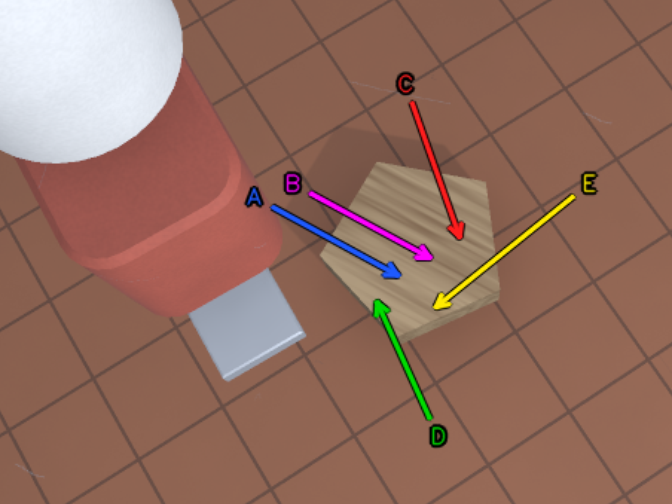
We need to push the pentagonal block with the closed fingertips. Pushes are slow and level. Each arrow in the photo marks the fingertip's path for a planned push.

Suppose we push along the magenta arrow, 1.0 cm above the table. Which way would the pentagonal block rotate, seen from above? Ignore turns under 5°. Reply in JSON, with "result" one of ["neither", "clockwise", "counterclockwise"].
{"result": "neither"}
